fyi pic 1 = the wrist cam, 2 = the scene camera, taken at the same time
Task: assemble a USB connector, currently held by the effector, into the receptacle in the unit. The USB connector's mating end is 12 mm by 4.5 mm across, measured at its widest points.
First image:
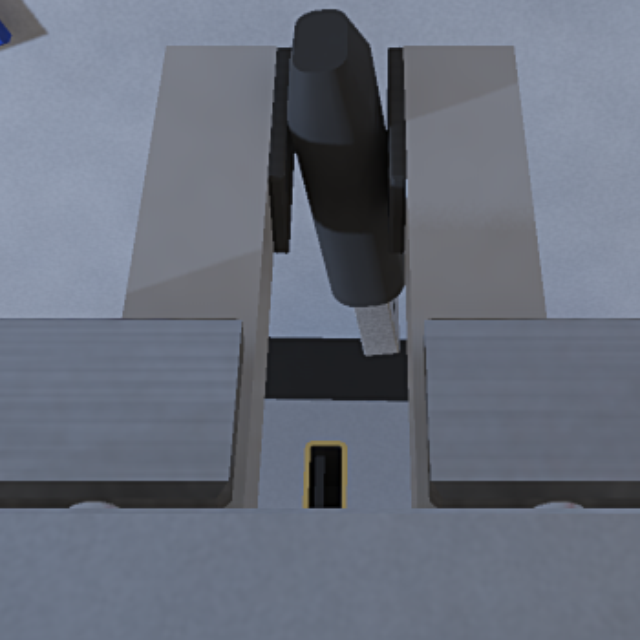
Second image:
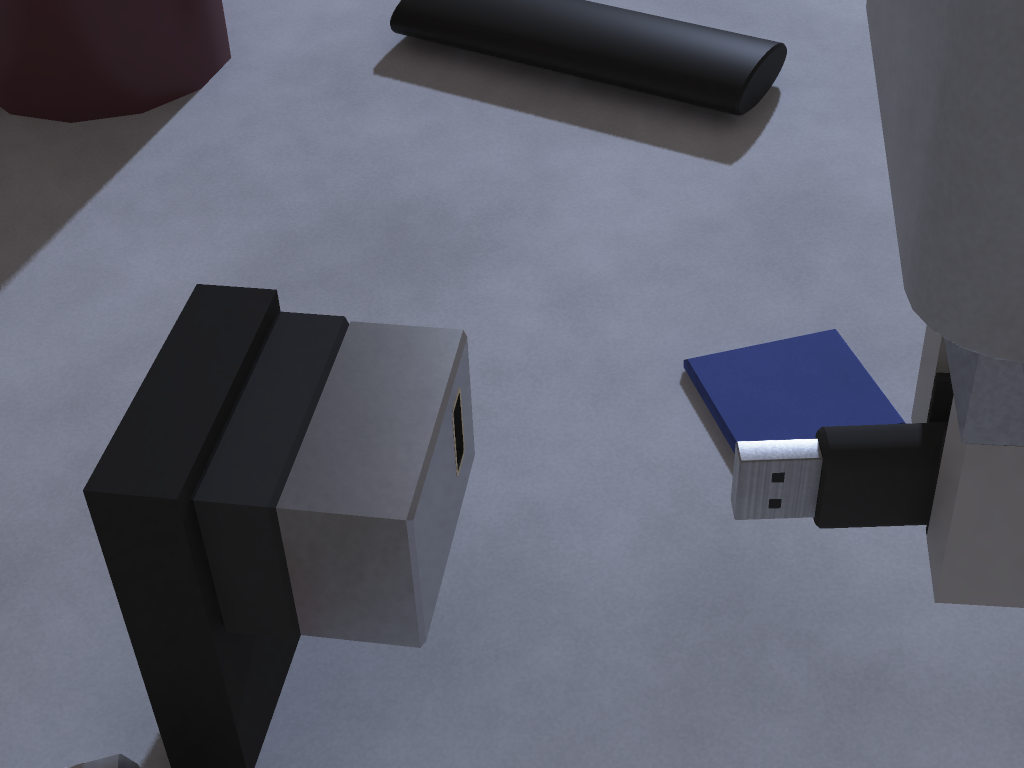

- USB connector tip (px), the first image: [381, 317]
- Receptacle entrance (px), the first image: [325, 481]
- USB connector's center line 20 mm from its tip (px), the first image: [359, 214]
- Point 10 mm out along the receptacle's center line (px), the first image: [325, 444]
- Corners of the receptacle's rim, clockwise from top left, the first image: [310, 445], [342, 445], [341, 518], [307, 518]
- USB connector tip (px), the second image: [734, 481]
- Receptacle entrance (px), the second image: [458, 432]
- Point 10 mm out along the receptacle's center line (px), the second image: [522, 437]
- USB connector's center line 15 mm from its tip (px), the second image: [837, 477]
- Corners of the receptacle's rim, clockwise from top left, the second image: [459, 391], [463, 451], [457, 473], [453, 412]
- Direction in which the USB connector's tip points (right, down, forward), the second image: [-1.00, 0.04, 0.01]
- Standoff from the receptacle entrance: 42.5 mm
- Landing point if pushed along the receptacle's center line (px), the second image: [449, 456]
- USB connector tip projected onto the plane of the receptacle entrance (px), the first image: [371, 490]

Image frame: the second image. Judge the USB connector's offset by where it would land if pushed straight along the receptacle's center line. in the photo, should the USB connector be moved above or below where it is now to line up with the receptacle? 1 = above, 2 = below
1

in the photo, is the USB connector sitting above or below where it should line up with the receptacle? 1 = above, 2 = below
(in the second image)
2

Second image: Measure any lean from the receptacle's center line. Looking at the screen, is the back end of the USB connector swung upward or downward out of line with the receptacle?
upward

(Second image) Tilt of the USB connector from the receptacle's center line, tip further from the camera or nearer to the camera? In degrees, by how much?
7.0° nearer

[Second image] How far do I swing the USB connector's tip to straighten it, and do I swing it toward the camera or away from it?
7.0°, away from the camera

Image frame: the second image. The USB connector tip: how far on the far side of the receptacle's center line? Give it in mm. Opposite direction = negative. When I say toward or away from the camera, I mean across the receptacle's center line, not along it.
-6.2

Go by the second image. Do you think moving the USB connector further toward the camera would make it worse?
Yes

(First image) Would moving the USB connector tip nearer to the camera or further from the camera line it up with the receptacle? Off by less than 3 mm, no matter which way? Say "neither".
neither

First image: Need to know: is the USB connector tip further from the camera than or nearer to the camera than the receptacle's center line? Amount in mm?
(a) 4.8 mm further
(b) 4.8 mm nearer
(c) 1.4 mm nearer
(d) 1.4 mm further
c
